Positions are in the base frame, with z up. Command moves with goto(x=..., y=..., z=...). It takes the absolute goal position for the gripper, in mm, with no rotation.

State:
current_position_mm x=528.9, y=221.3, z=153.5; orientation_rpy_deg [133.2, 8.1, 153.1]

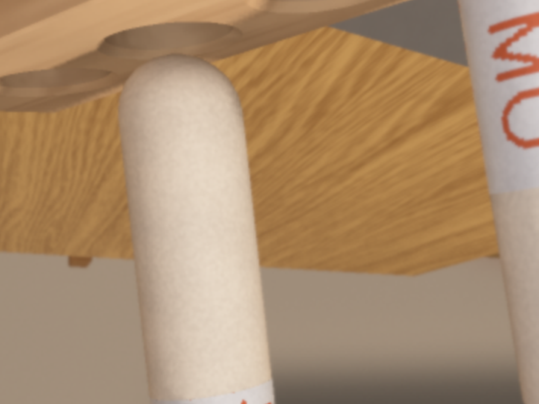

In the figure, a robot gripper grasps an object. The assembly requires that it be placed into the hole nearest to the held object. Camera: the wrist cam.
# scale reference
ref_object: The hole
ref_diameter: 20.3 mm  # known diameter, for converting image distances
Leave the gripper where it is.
goto(x=528.9, y=221.3, z=153.5)
